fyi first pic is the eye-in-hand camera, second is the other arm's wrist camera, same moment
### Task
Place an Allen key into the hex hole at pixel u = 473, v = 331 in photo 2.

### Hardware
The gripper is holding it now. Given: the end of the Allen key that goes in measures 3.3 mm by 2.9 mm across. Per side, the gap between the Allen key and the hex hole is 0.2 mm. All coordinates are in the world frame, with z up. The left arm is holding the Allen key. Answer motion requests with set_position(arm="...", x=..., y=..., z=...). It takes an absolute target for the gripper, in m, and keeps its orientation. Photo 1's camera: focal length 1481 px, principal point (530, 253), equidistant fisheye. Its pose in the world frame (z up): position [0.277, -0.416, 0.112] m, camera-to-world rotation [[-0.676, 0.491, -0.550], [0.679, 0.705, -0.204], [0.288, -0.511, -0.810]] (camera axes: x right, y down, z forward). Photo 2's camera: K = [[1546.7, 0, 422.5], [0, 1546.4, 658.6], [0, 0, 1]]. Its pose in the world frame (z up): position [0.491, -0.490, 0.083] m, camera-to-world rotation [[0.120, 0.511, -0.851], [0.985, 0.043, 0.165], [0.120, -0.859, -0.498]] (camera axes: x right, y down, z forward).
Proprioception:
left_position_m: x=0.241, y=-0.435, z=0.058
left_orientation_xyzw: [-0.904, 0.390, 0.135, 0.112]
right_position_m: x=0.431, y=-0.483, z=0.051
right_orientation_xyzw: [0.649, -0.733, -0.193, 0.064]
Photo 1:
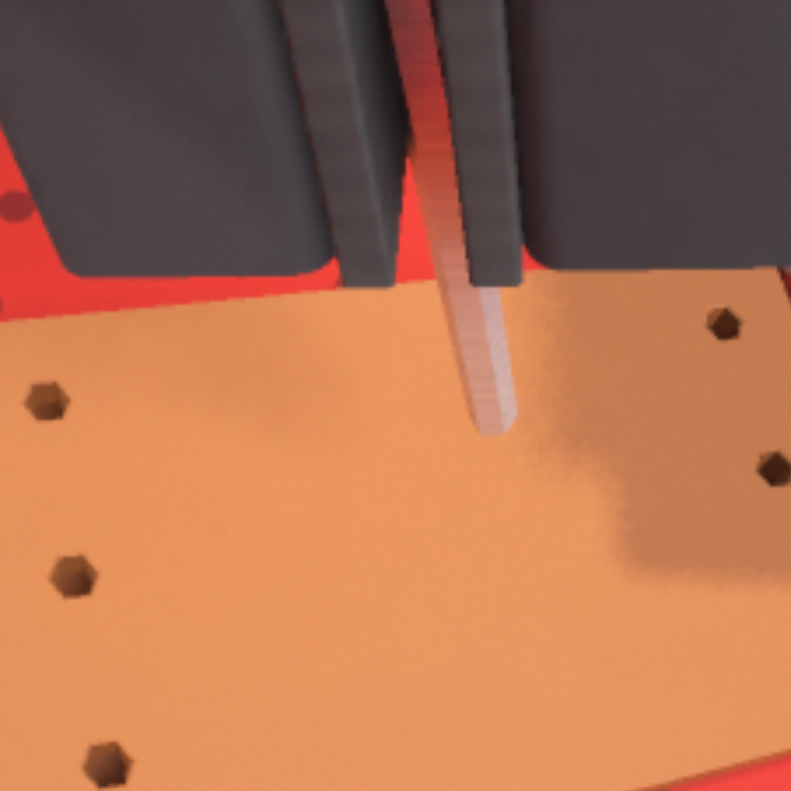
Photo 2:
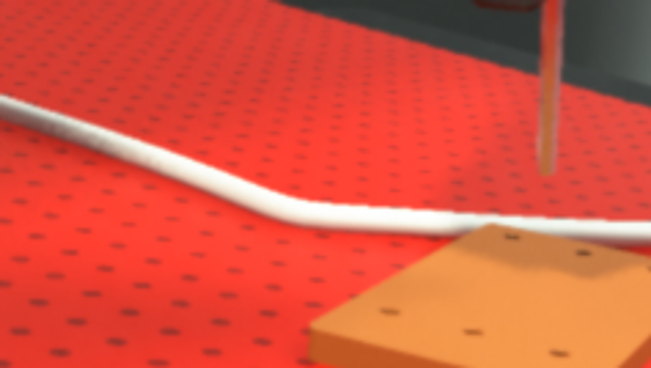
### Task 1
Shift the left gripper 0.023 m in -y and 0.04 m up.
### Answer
set_position(arm="left", x=0.241, y=-0.458, z=0.098)
